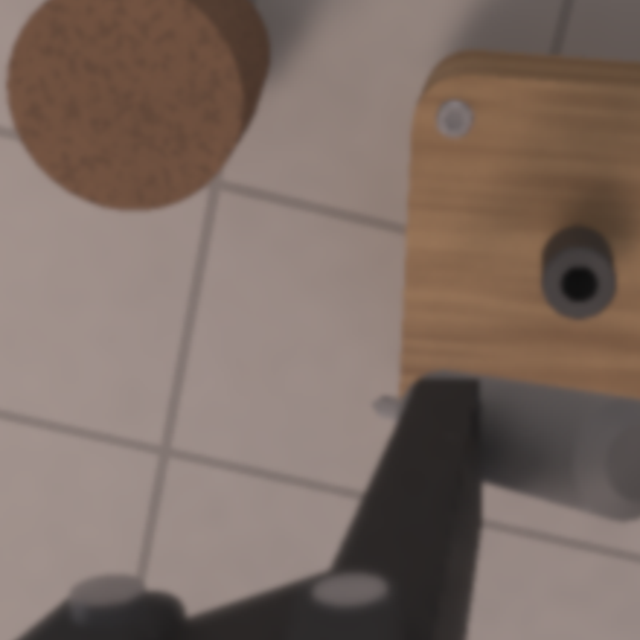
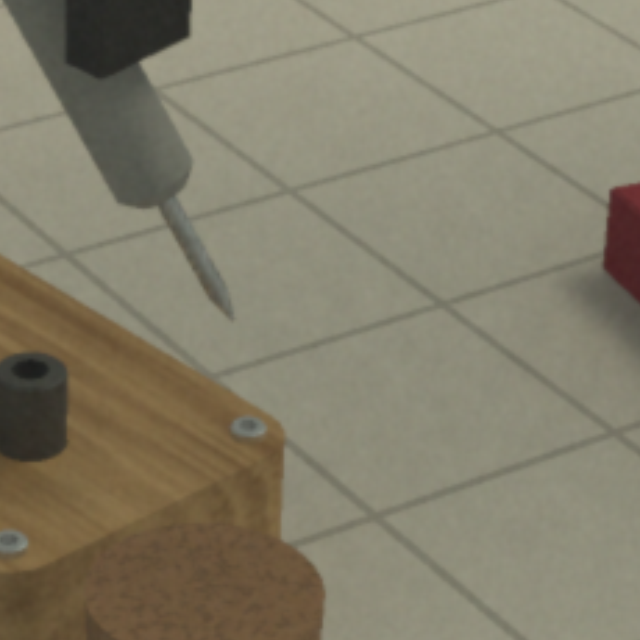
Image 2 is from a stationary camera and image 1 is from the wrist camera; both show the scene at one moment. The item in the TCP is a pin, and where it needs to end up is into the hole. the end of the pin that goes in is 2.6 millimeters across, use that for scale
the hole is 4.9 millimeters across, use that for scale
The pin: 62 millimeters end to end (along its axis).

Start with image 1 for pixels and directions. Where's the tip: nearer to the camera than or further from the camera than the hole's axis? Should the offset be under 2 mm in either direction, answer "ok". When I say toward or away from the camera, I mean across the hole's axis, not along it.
further
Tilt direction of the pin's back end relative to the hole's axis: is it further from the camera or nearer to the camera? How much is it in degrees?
18 degrees nearer
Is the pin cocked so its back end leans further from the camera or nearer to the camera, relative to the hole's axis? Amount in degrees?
18 degrees nearer
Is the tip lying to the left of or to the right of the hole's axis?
left
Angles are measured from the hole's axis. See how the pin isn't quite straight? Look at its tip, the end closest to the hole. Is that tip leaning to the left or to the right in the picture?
Left
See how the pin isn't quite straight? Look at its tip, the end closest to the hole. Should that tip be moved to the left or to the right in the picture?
Right
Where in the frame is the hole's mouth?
[579, 284]
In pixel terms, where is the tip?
[372, 404]
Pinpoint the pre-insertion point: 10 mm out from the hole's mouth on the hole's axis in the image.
[581, 307]
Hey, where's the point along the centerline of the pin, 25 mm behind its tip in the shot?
[459, 423]
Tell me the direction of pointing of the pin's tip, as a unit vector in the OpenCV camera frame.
[-0.47, -0.06, 0.88]
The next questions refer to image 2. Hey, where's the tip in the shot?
[233, 320]
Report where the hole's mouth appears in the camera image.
[30, 369]
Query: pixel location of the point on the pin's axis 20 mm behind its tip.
[157, 185]
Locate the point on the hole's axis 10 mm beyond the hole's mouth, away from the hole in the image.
[30, 302]
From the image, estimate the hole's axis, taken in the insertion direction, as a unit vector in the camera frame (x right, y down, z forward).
[-0.03, 0.87, 0.49]
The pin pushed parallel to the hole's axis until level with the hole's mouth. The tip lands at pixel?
[230, 411]
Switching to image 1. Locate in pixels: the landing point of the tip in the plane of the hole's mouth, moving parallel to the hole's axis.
[382, 367]
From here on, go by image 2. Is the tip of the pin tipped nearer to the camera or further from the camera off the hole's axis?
nearer
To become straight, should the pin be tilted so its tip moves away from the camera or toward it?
It should be tilted so its tip moves away from the camera.
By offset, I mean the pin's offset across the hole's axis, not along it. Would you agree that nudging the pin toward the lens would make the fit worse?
Yes
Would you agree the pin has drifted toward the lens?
Yes
